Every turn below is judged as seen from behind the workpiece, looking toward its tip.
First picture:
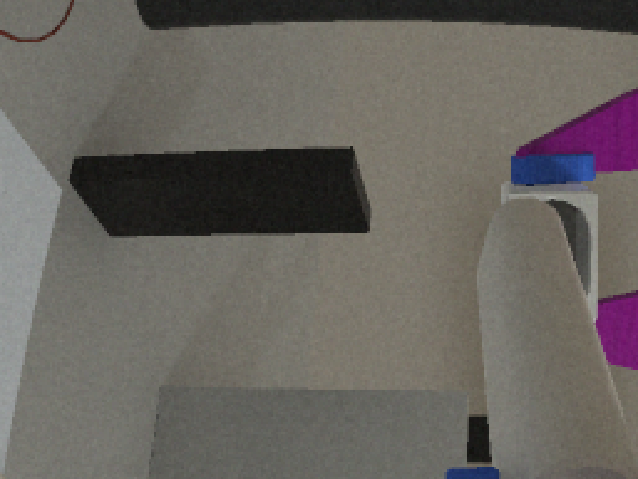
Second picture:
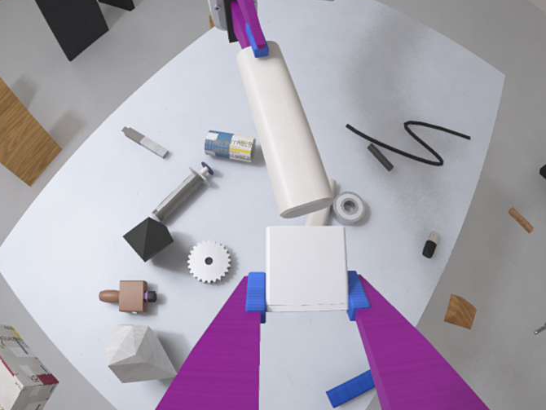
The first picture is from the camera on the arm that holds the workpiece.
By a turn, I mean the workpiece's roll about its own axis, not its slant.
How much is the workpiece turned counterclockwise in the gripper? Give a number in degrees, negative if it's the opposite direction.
-14

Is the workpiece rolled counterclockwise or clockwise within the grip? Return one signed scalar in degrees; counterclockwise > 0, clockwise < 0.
-14
